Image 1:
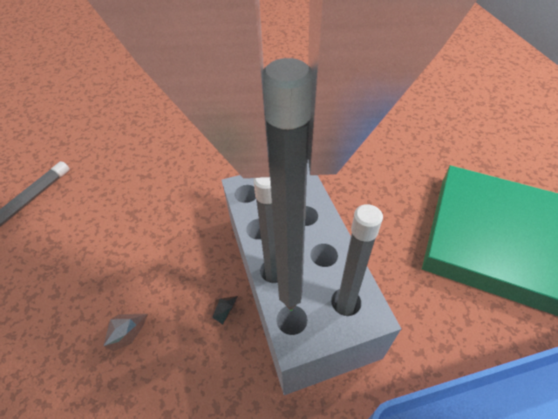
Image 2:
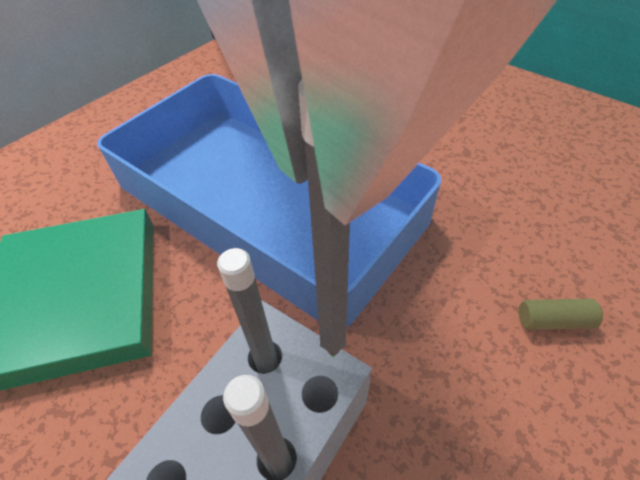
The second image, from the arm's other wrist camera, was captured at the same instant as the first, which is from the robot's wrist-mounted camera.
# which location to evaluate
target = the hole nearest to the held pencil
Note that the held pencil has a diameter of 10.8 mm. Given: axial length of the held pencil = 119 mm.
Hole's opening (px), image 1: [291, 319]
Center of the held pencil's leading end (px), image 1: [291, 309]
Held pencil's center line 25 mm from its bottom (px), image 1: [290, 284]
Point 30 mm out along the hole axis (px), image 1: [291, 294]
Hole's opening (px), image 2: [319, 393]
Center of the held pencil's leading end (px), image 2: [333, 356]
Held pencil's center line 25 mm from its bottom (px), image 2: [332, 326]
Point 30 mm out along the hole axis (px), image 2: [317, 367]
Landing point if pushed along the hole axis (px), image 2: [333, 383]
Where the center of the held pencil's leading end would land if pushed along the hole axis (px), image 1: [291, 334]

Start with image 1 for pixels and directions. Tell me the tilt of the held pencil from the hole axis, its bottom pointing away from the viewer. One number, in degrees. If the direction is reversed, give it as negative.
0

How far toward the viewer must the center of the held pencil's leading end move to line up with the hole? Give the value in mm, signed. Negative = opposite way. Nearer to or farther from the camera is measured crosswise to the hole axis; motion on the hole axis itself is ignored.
-7.7

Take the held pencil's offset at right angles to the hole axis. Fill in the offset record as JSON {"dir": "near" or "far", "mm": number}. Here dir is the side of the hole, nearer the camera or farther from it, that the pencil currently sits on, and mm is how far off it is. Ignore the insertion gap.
{"dir": "near", "mm": 7.7}

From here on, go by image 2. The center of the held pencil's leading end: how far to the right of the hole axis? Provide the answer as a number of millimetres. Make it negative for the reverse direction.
+6.5

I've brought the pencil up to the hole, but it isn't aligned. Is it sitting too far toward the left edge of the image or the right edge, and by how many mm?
The right edge, 6.5 mm
